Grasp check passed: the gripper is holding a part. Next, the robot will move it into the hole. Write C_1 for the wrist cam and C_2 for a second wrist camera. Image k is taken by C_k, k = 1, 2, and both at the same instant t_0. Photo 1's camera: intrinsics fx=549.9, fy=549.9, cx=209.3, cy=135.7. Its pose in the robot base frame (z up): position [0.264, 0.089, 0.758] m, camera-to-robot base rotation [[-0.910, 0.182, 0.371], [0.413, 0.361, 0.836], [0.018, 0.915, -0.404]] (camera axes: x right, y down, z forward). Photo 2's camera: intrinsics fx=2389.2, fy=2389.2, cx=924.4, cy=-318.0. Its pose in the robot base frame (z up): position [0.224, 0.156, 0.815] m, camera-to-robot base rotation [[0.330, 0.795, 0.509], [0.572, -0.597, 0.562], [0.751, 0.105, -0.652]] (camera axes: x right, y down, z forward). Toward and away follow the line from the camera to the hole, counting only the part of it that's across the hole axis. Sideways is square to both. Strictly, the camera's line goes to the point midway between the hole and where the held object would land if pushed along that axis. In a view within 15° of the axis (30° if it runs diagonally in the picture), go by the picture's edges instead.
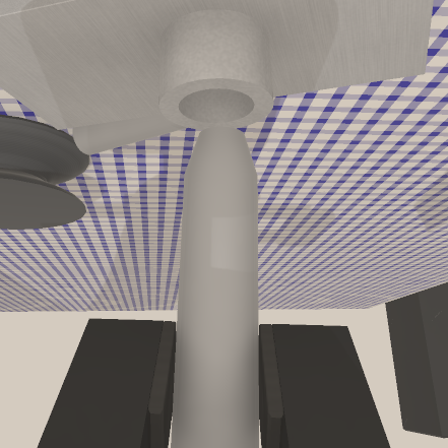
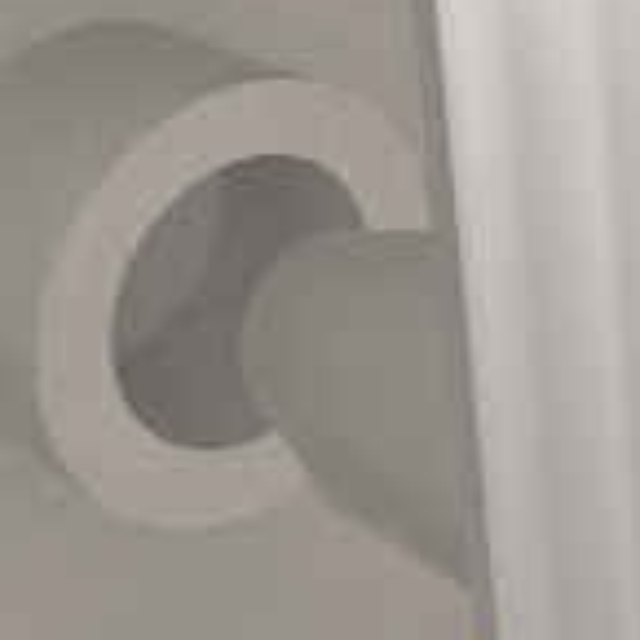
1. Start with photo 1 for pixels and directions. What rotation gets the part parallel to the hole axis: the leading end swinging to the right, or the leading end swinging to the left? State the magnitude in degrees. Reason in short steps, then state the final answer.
Leading end at [221, 136]
50 mm back along its center line: [216, 393]
If it were straight, that would be at [229, 394]
The difference has a component of 13.5 px to the left
At about 5.63 px/mm, that's 13.5 / 5.63 = 2.4 mm
Its rear end leans asin(2.4 / 50) = 3° that way, so its leading end points to the right
So: left, 3°
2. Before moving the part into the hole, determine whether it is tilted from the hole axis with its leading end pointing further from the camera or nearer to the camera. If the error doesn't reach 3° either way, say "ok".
ok
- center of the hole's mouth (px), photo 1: [216, 106]
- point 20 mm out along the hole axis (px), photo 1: [218, 194]
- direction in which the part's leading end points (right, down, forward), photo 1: [0.03, -0.92, 0.39]
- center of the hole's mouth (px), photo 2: [246, 301]
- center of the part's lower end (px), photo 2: [318, 320]
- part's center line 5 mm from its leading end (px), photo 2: [375, 350]
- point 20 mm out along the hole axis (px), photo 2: [472, 410]
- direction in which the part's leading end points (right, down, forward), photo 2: [-0.76, -0.15, 0.63]
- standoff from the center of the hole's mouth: 7.0 mm
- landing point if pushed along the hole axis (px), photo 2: [244, 285]
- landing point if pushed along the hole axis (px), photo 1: [220, 106]
